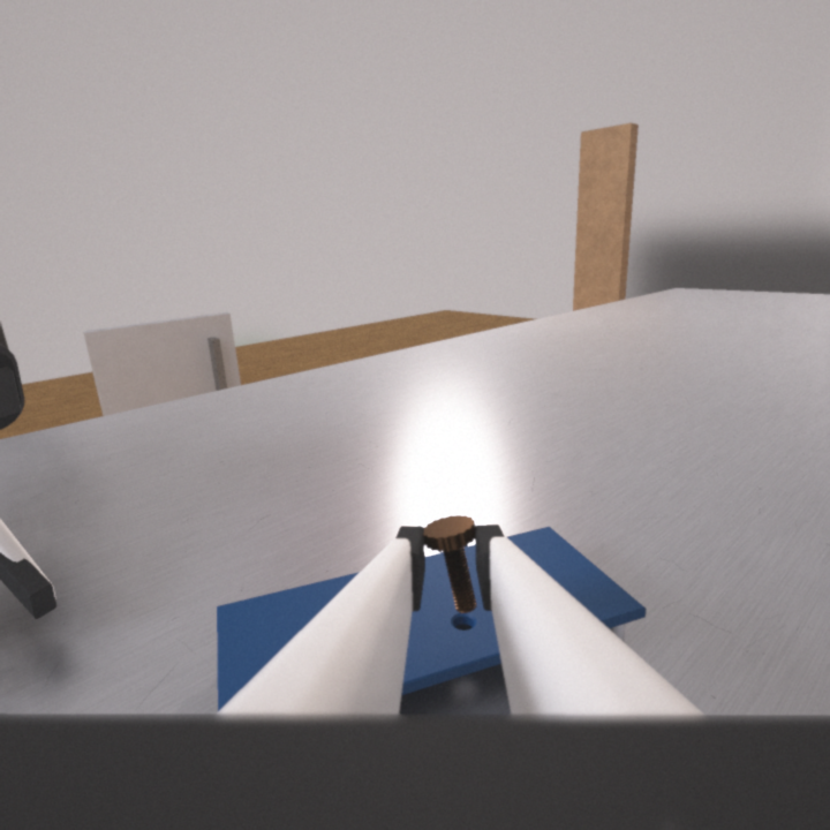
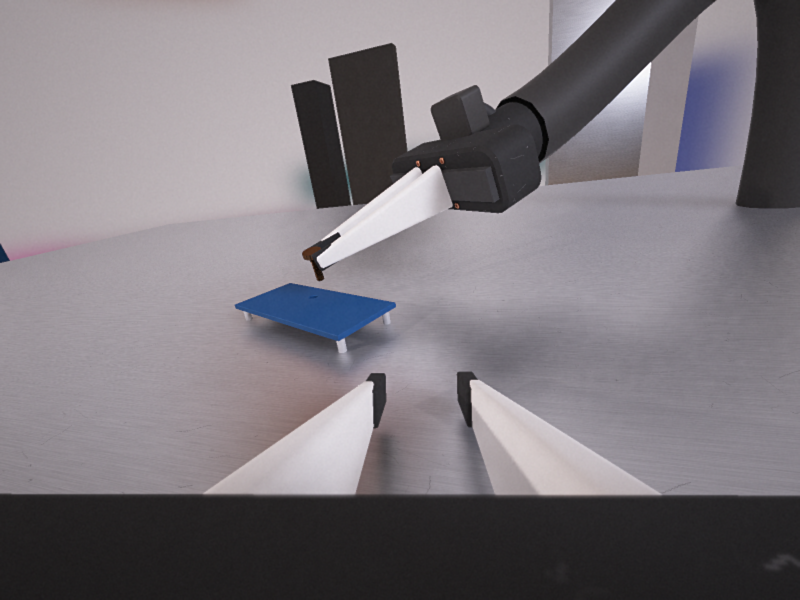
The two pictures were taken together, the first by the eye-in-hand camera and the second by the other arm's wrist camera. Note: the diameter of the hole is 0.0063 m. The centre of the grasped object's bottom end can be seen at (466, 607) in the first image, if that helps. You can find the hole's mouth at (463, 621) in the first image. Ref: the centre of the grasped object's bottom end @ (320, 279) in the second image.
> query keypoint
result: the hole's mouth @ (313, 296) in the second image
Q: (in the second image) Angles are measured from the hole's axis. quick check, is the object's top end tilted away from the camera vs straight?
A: no
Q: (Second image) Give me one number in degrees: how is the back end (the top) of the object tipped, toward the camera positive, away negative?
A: +11.9°
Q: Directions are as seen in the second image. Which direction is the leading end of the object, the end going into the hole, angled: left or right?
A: right
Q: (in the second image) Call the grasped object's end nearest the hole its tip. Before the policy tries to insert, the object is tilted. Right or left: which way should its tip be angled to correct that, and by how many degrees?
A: Left, 4.9 degrees
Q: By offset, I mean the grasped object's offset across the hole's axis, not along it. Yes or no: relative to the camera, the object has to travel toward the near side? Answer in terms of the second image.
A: Yes
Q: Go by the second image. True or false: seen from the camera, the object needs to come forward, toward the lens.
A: True
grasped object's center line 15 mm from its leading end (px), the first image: (455, 557)
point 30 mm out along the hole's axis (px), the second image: (304, 258)
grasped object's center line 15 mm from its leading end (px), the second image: (315, 262)
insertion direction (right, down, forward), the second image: [0.13, 0.92, 0.37]
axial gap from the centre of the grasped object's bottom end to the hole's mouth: 1.15 cm
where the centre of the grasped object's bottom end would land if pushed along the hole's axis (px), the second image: (323, 293)
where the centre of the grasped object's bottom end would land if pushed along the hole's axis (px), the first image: (467, 642)
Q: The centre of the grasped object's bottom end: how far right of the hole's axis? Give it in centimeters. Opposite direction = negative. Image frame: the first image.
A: 0.09
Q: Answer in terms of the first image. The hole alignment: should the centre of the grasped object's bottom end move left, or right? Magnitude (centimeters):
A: 0.09 cm left
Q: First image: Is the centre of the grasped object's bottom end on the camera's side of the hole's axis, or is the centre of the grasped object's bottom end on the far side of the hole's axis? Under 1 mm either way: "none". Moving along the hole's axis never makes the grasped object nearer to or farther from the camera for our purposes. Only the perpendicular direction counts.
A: camera's side
